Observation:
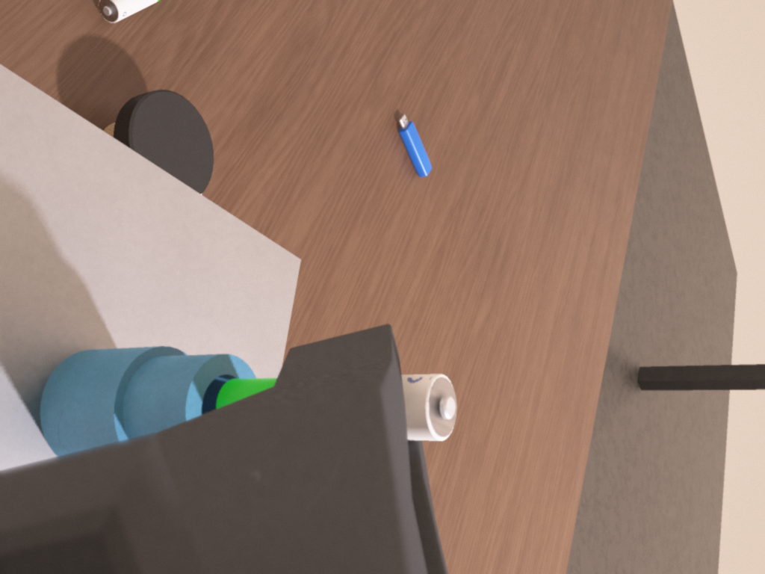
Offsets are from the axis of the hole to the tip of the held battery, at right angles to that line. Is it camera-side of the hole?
No.
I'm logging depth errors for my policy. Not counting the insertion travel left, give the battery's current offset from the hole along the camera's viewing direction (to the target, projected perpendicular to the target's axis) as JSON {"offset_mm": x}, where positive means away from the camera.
{"offset_mm": 0.8}
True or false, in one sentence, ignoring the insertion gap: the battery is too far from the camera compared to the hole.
True, it is too far from the camera.
